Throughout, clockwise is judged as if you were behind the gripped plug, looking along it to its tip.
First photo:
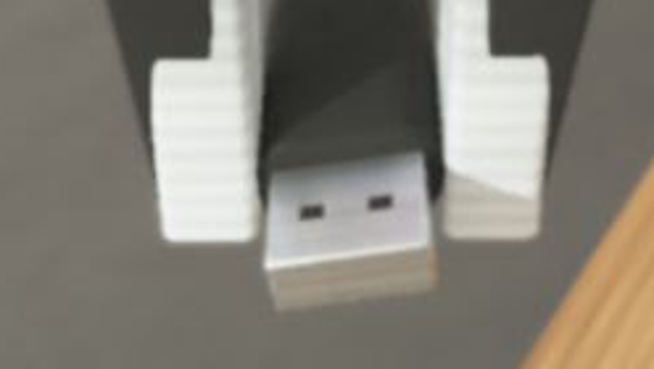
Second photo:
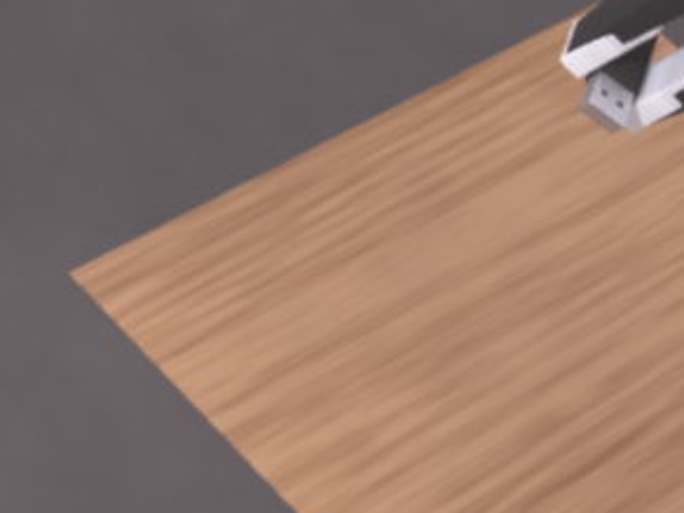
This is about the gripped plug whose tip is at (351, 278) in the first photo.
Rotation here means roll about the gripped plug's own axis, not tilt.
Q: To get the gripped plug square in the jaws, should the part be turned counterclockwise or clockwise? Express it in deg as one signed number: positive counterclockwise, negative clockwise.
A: 9.3
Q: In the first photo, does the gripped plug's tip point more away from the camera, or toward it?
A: toward
